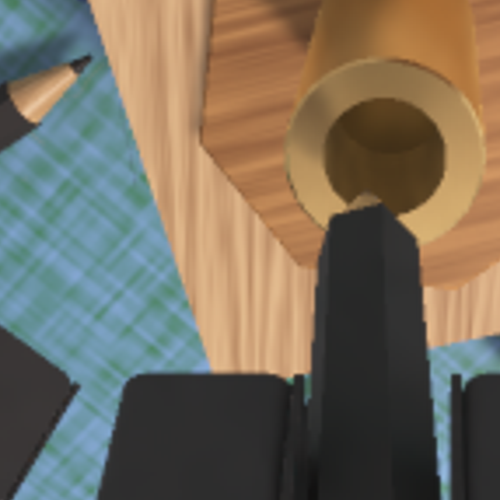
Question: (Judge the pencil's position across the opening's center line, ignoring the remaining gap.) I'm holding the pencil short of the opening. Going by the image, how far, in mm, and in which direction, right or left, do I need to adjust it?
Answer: 1.5 mm, right
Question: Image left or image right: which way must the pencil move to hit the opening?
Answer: Image right
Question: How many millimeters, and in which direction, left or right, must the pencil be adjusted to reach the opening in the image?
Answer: 1.5 mm, right
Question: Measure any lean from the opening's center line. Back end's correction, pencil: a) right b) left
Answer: b
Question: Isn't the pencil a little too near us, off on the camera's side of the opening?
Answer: No
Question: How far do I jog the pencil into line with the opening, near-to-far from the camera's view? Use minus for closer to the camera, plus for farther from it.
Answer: -3.9 mm
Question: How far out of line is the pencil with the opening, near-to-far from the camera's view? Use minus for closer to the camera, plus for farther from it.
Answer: +3.9 mm
